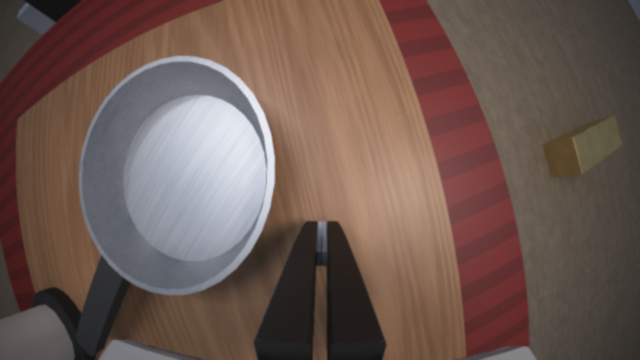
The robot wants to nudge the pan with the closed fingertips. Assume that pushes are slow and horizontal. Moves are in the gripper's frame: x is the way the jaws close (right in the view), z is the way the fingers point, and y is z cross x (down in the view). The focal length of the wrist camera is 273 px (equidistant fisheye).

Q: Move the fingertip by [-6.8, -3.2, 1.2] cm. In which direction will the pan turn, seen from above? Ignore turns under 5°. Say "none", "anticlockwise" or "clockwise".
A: anticlockwise
